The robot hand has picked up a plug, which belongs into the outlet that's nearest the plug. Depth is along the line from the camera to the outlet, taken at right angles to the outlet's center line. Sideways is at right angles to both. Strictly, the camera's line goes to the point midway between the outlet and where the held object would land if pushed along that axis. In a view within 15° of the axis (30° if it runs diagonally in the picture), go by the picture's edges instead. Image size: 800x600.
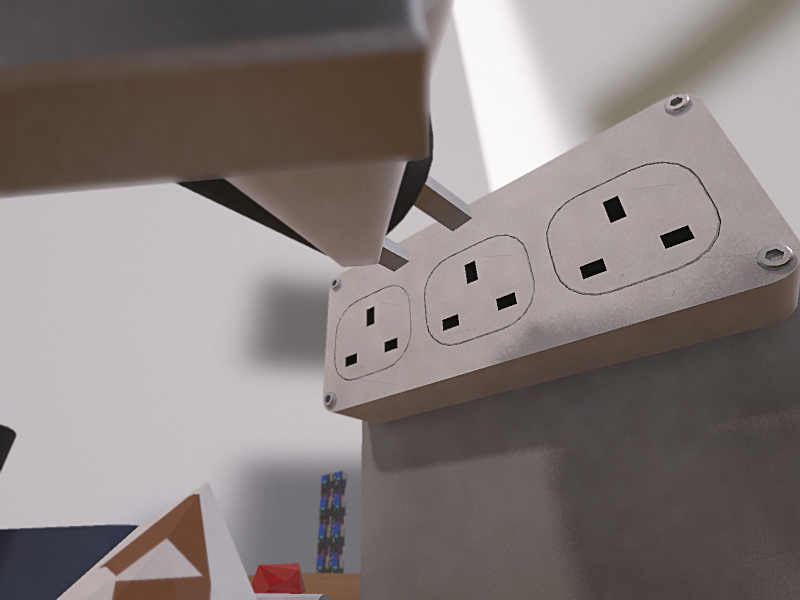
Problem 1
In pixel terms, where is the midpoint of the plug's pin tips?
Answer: [428, 216]

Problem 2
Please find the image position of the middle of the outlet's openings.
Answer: [473, 289]

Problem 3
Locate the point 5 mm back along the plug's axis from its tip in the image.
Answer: [415, 207]

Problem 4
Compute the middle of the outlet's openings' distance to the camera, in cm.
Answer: 14.9 cm

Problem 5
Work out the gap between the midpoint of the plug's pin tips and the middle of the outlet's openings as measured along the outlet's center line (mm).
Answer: 41.2 mm

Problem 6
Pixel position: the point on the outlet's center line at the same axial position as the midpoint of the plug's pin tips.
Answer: [402, 232]

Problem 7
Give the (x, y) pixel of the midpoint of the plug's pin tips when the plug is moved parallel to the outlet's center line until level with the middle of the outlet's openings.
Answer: [496, 278]

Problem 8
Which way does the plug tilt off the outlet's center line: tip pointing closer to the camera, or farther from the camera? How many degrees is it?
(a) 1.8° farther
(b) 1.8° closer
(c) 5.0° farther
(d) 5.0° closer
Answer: d

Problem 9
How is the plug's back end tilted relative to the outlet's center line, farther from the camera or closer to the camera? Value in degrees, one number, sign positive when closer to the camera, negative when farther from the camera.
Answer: -5.0

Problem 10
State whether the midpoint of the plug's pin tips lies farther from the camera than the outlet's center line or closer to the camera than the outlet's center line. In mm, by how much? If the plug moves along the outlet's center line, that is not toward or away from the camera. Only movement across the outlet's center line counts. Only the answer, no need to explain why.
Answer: Closer, 4.3 mm

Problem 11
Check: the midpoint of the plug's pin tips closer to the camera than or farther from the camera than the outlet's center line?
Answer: Closer

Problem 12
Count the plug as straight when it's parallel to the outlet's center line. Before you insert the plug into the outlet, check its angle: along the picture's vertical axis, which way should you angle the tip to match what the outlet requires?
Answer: Down

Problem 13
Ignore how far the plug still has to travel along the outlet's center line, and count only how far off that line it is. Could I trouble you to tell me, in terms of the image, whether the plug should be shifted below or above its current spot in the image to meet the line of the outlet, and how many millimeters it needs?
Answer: Below, 8.1 mm

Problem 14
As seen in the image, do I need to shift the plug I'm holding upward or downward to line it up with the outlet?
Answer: downward
